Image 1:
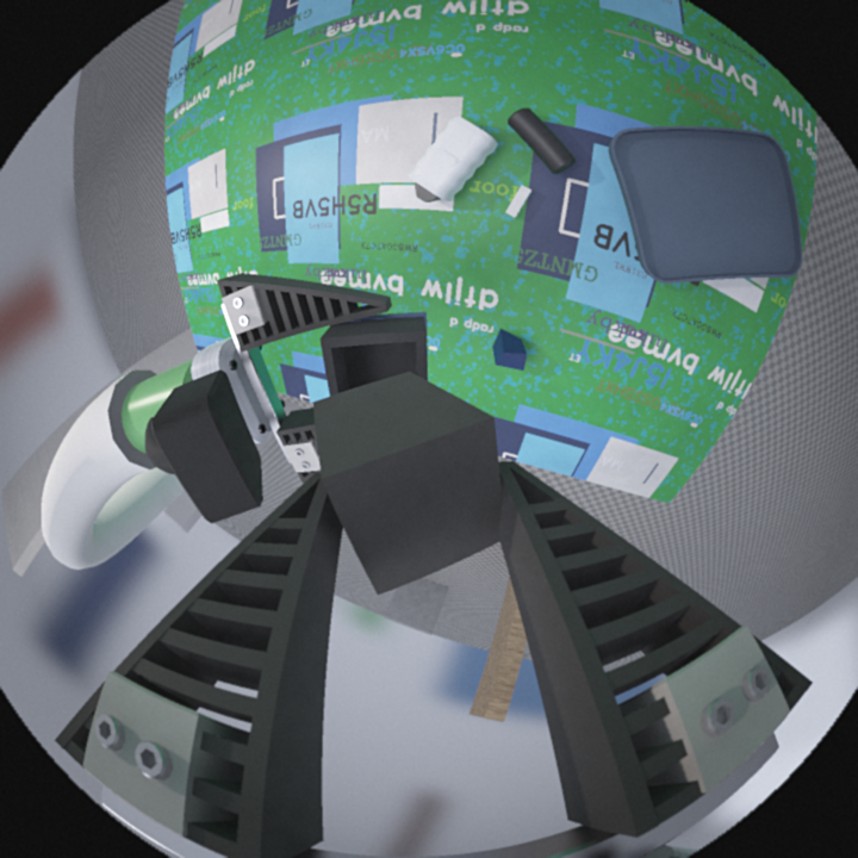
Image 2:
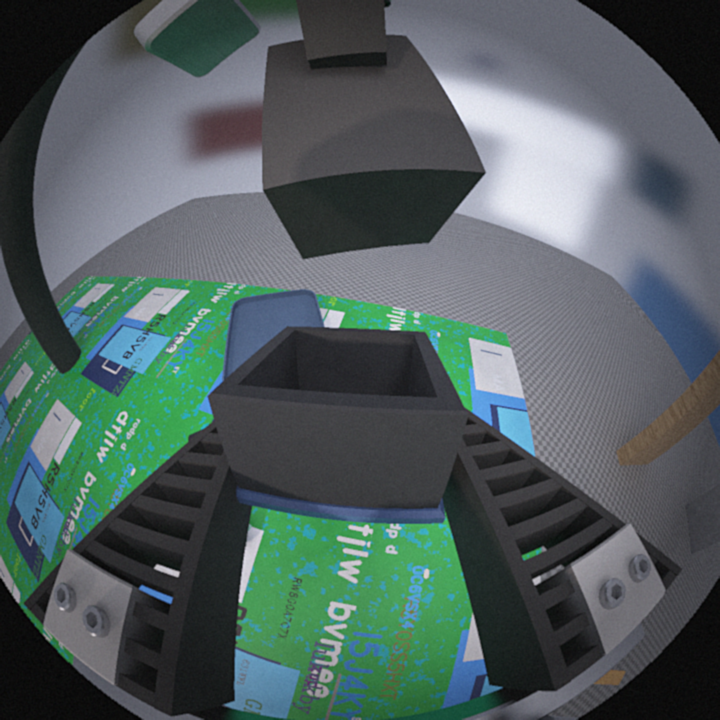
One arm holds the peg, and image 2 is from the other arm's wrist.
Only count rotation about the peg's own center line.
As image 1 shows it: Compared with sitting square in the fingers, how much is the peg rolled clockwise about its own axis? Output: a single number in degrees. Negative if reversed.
-10

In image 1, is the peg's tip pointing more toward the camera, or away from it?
away

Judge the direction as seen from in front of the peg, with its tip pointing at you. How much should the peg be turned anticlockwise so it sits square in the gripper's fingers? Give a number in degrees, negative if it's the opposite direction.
10
